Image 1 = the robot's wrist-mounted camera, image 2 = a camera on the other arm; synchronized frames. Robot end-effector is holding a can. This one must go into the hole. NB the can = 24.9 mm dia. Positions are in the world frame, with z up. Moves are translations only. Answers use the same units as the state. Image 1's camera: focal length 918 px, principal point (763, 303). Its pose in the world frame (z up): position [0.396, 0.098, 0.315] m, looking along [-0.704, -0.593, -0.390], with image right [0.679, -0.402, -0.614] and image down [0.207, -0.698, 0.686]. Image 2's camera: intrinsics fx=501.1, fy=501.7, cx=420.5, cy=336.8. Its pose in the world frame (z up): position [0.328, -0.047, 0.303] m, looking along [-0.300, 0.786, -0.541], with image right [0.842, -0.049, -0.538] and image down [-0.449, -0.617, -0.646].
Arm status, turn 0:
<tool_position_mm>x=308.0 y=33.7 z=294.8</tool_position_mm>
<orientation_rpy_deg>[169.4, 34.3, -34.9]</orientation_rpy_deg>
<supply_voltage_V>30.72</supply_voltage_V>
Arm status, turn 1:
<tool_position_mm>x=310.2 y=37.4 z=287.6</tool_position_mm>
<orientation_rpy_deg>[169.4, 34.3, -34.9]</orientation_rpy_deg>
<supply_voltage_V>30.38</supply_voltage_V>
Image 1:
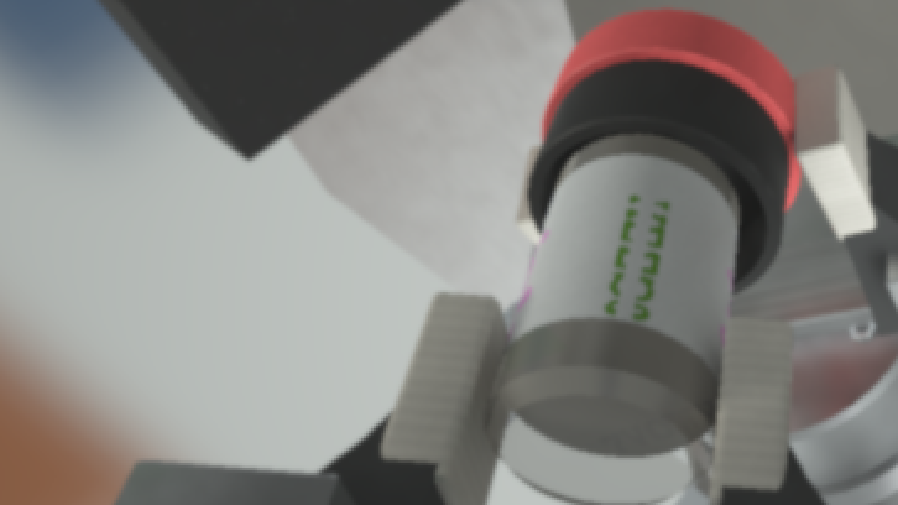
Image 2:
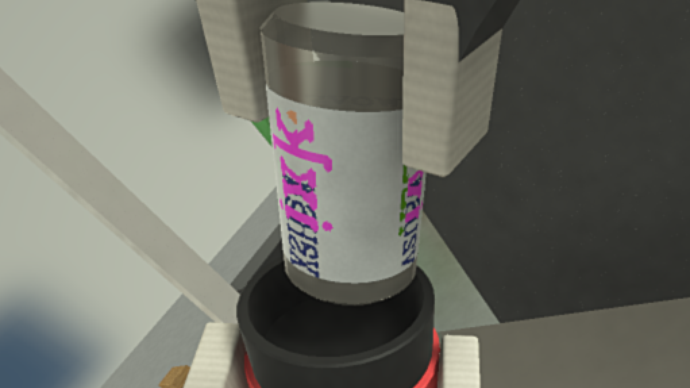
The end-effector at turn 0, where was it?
x=308.0 y=33.7 z=294.8
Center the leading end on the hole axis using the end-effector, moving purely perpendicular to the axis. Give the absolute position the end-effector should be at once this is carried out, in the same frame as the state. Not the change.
x=307.8 y=32.2 z=288.6
